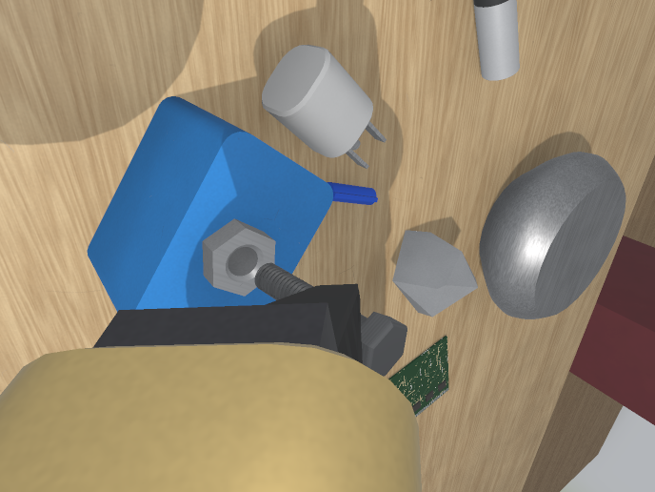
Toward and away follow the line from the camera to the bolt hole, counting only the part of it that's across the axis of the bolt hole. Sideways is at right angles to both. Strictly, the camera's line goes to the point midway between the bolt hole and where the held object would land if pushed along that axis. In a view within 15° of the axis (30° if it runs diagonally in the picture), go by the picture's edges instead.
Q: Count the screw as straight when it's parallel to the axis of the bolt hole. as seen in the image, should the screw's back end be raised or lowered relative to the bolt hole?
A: it should be lowered.
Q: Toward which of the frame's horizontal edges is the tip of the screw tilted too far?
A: Toward the bottom edge
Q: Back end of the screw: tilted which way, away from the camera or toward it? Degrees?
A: Away from the camera, 4°
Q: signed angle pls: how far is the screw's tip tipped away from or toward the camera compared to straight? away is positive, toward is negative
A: -4°
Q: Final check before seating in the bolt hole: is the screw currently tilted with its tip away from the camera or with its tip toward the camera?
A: It is tilted with its tip 4° toward the camera.
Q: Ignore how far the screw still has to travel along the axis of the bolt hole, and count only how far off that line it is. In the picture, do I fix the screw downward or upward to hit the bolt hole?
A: Fix it downward in the picture.
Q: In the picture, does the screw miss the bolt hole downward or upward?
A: It misses upward in the picture.
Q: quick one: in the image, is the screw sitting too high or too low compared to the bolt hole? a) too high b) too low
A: a
